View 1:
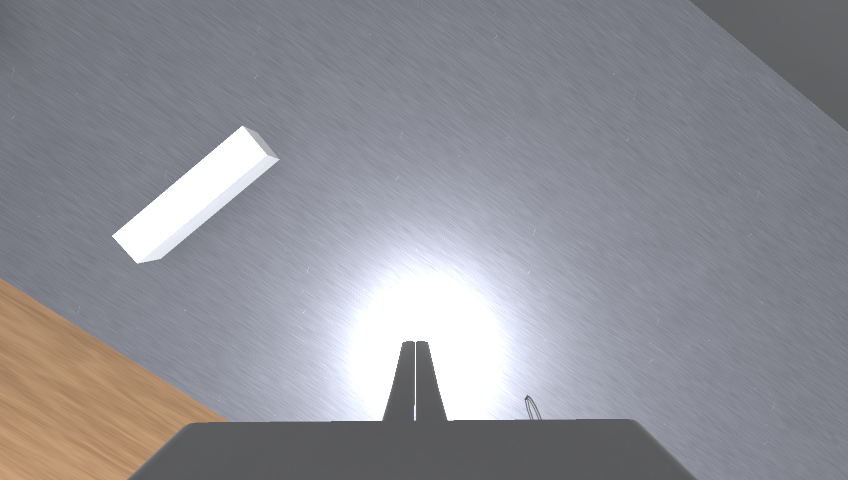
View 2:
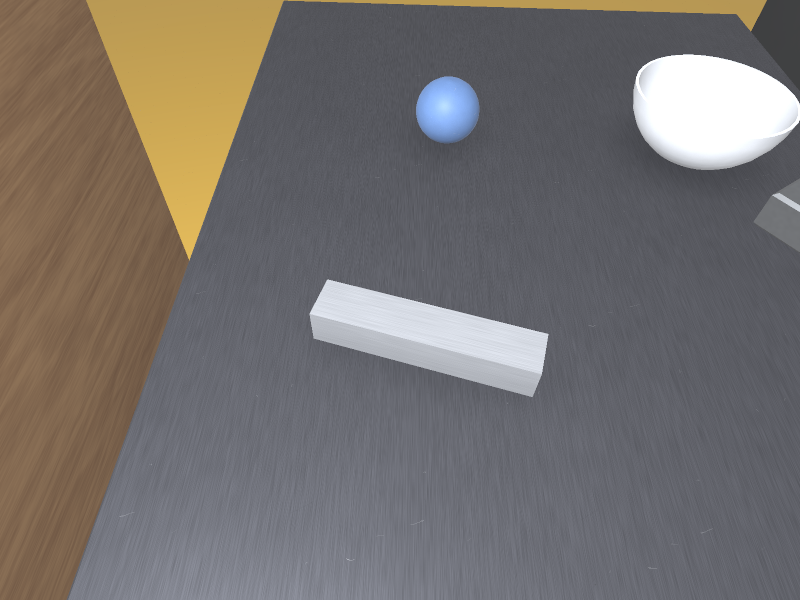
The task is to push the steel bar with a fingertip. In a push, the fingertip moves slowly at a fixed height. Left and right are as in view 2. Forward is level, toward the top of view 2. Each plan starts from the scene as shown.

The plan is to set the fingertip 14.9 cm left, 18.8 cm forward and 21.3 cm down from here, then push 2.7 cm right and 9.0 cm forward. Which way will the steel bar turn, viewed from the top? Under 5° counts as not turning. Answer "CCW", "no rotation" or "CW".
CW

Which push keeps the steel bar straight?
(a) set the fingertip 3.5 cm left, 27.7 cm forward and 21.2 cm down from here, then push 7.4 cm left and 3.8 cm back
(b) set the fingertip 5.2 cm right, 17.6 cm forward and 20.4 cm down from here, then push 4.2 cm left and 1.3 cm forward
(b)

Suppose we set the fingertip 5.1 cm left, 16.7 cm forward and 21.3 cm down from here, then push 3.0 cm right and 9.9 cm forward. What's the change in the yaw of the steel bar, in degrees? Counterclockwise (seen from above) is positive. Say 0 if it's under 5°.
43

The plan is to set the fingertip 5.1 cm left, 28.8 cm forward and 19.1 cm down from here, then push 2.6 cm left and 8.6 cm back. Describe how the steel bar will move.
It slides, and turns counterclockwise by about 30° (seen from above).
